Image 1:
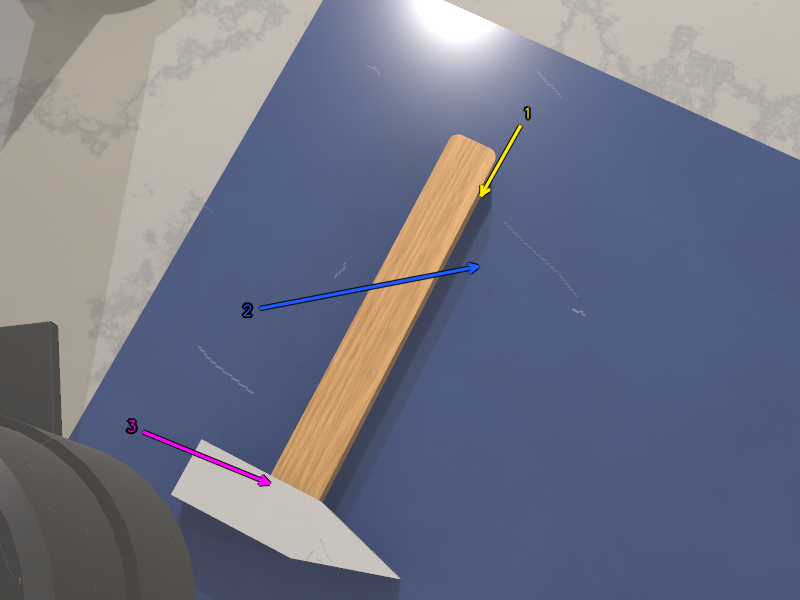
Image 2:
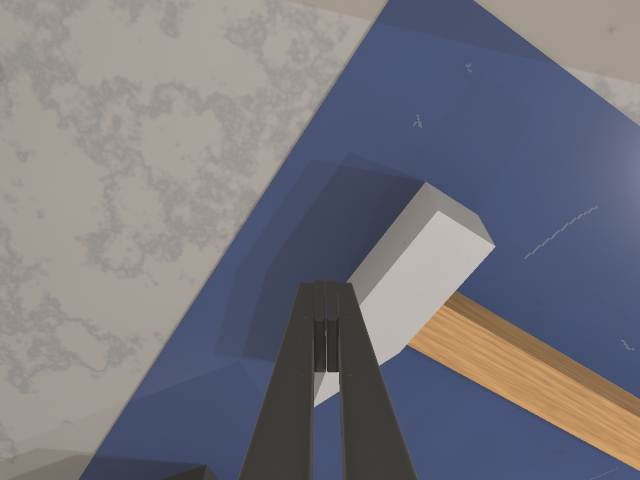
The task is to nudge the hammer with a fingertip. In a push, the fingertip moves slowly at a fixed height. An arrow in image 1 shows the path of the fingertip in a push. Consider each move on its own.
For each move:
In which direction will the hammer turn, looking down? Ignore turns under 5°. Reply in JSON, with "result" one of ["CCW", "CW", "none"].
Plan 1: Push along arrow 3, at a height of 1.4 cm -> {"result": "none"}
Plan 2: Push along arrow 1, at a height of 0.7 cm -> {"result": "none"}
